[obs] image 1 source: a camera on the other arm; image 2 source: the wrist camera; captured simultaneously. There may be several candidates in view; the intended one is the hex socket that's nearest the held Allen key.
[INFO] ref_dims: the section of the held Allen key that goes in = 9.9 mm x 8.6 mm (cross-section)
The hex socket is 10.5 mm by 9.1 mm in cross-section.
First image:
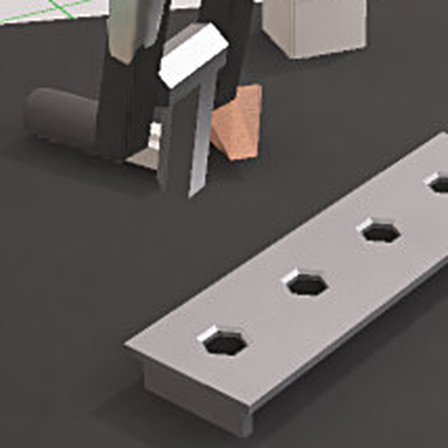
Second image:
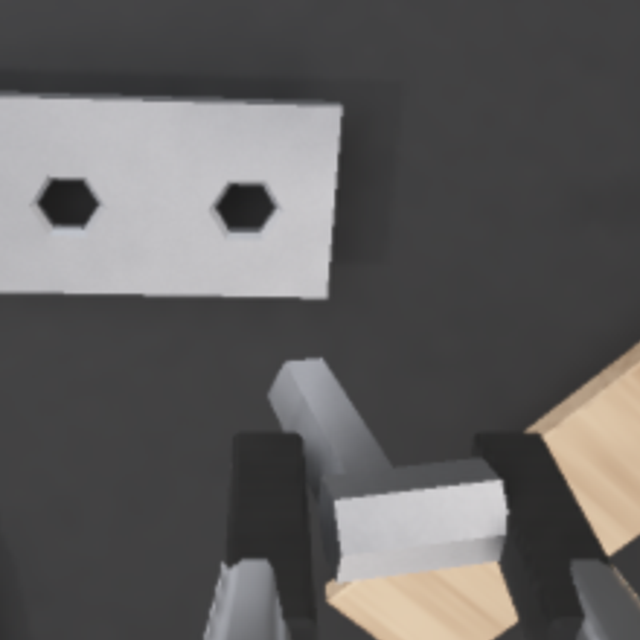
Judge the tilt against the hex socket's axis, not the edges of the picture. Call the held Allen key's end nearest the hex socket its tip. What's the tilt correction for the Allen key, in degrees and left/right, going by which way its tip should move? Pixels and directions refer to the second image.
9.1° right
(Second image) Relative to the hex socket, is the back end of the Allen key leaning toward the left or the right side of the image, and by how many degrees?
Toward the right side, 9.1 degrees
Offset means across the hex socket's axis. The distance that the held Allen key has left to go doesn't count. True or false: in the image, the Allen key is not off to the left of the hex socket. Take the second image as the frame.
True
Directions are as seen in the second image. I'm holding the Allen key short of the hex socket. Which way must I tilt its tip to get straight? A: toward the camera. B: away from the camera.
A
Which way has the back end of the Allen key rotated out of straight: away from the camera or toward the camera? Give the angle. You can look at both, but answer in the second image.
Toward the camera, 13.7°
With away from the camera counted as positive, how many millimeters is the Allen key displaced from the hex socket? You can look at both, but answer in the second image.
5.9 mm
